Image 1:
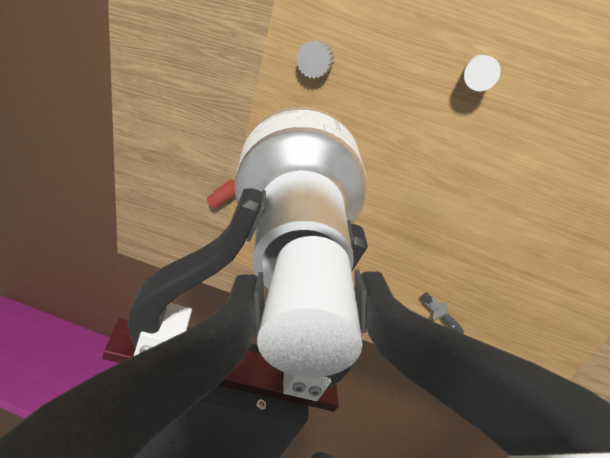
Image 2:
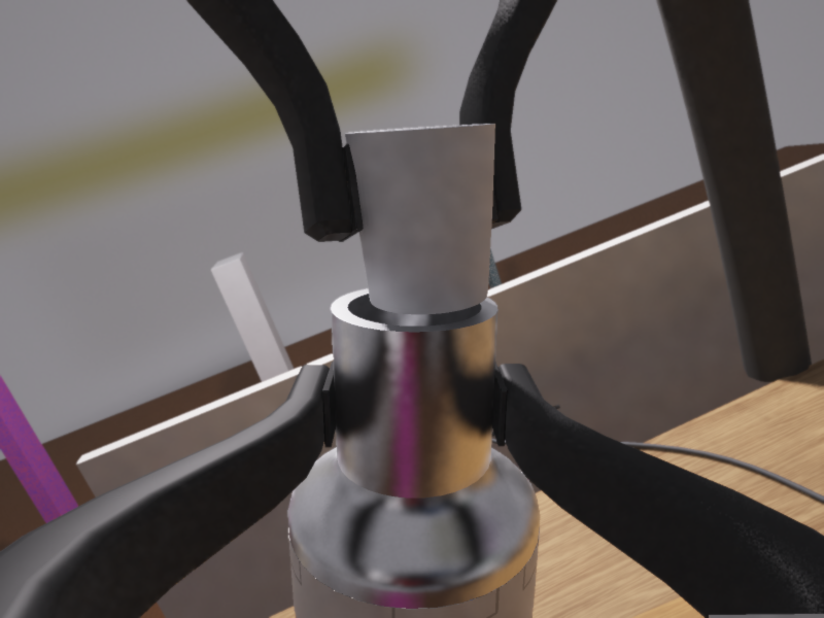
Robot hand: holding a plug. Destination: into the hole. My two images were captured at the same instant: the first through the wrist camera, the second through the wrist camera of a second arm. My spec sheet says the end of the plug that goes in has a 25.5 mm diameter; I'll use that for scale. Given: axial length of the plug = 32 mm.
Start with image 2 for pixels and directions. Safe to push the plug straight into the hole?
No. Tilt the plug's rear end 4° right, pivoting on its leading end. Shift the plug 2.8 mm left and 1.5 mm towards the camera. Then slide it straight in.

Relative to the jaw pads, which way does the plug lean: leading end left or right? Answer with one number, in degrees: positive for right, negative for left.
4
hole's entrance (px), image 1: (303, 262)
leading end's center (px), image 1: (313, 265)
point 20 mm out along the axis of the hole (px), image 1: (304, 308)
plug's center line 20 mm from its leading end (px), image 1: (311, 312)
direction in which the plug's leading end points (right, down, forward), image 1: [0.05, -0.58, 0.81]
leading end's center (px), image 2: (428, 295)
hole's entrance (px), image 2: (414, 305)
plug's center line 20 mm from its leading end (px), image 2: (423, 193)
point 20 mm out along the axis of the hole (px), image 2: (414, 202)
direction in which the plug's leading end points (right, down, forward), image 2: [0.06, 0.95, 0.32]
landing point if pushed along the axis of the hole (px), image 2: (428, 303)
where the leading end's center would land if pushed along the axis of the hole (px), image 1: (313, 262)

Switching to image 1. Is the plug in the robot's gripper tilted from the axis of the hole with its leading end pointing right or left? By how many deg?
4° right
